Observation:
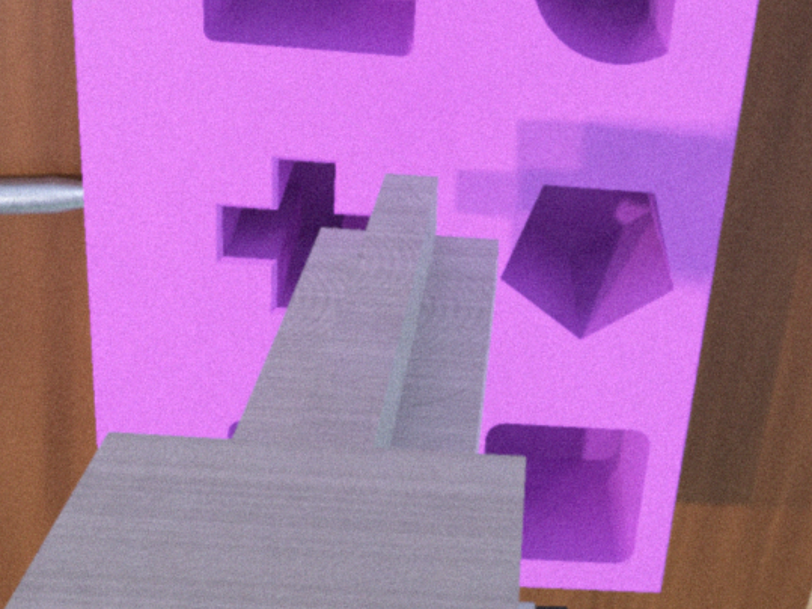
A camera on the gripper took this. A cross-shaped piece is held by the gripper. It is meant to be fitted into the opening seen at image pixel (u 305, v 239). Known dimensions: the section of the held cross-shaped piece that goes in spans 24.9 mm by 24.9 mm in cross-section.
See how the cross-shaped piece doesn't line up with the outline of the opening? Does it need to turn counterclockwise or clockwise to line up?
clockwise

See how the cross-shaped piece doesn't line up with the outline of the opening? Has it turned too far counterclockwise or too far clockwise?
counterclockwise

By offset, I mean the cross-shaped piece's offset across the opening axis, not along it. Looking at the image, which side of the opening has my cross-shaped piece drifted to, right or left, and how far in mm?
Right, 15.9 mm

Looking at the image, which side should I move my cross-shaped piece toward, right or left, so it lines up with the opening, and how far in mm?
Left, 15.9 mm

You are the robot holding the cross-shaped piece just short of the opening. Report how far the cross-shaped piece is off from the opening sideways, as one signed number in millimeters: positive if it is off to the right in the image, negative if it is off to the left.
+15.9 mm

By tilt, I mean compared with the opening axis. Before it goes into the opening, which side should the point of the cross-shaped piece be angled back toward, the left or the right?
It should be angled back toward the left.

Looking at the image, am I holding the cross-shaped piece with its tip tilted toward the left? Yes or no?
No

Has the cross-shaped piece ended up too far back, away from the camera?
No

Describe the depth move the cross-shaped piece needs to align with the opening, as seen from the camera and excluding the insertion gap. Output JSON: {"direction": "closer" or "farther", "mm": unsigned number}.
{"direction": "farther", "mm": 14.3}

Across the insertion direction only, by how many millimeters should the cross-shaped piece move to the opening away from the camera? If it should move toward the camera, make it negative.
+14.3 mm
